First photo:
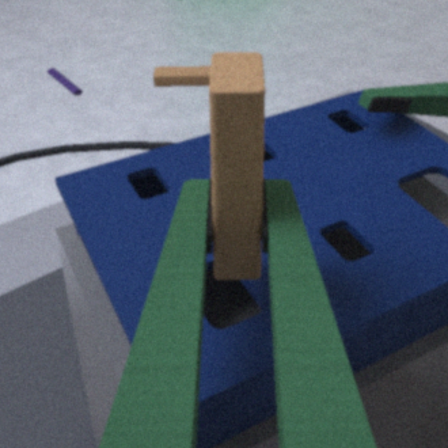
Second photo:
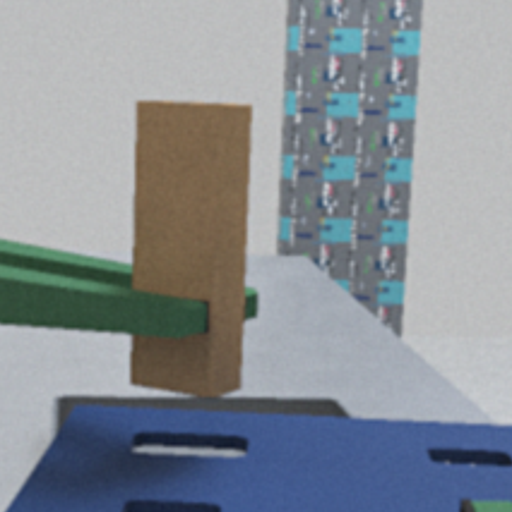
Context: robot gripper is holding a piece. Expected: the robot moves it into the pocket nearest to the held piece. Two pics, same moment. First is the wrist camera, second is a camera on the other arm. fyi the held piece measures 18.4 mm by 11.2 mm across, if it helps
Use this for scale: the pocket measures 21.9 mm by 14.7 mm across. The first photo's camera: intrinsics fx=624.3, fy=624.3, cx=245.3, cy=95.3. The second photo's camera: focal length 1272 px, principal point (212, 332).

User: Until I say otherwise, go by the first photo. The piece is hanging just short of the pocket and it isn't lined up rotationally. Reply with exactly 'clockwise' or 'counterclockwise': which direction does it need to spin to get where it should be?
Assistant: counterclockwise
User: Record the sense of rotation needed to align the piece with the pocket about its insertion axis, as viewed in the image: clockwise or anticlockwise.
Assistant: anticlockwise
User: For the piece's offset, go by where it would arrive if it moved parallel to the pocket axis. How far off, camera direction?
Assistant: 1.2 mm too far from the camera.
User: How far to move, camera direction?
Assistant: 1.2 mm toward the camera.
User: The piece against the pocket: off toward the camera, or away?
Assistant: away
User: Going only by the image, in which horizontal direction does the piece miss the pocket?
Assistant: Rightward
